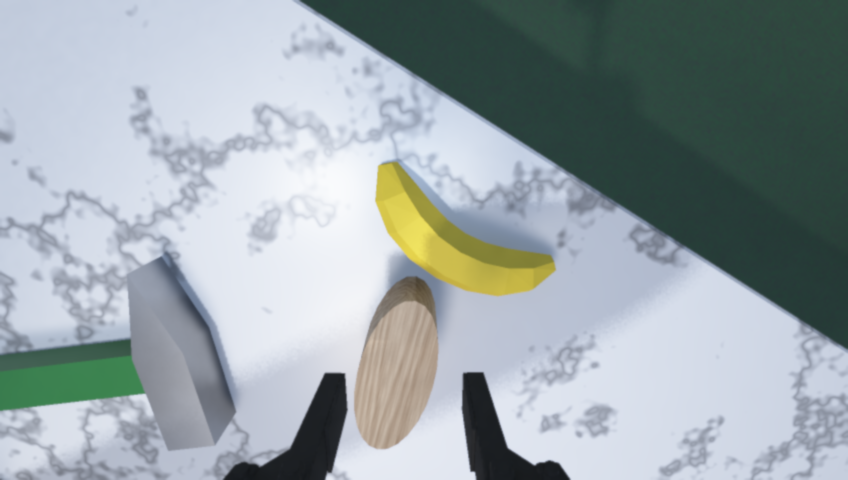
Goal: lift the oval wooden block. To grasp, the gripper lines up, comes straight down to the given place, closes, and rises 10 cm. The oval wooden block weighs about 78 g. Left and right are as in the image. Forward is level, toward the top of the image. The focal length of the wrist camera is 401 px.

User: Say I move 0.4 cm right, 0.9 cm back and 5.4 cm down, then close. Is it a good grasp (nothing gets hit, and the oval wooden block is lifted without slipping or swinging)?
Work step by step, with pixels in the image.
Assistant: Open fingertips: (371, 342) and (459, 342)
Their height above the table: 3.4 cm
Way in: a finger hits the oval wooden block at (370, 335).
Answer: No
